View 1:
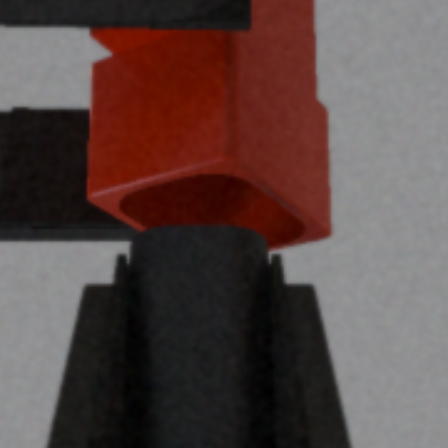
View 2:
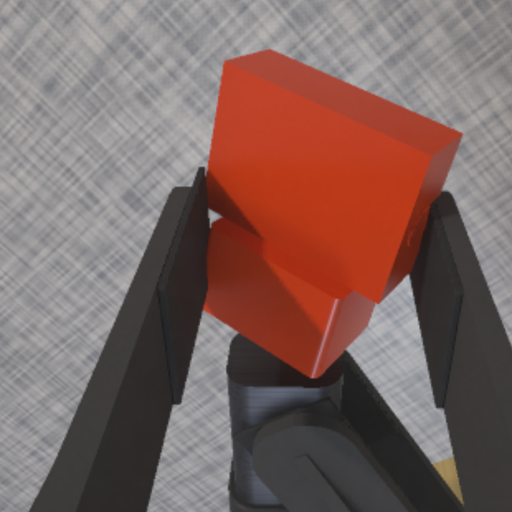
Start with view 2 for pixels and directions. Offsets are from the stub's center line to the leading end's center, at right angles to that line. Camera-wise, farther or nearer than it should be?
Farther
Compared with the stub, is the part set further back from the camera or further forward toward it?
Further back
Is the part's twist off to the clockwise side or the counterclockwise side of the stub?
clockwise
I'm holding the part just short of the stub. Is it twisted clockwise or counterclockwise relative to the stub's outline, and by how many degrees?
Clockwise, 32 degrees.
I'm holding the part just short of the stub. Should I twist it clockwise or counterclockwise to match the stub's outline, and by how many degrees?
Counterclockwise, 32 degrees.
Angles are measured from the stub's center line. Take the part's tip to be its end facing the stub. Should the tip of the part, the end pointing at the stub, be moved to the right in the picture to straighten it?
Yes
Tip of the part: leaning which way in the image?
Left
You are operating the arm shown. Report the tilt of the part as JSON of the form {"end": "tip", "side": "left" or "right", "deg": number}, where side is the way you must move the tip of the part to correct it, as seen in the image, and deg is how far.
{"end": "tip", "side": "right", "deg": 12}
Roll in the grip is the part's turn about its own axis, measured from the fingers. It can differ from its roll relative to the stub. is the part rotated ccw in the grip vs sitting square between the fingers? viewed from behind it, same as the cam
no
